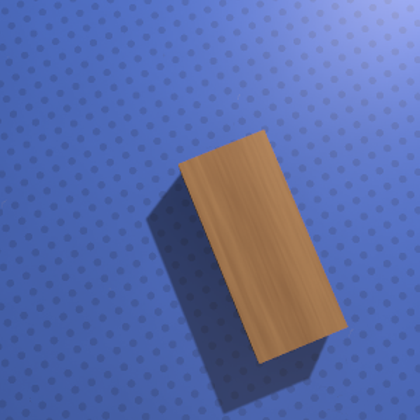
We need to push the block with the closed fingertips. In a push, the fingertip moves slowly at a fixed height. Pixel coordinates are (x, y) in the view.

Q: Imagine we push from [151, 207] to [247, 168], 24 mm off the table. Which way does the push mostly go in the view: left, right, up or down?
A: right

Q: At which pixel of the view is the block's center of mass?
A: [259, 245]

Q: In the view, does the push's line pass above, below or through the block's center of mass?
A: Above it

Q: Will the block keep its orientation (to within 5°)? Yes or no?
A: No
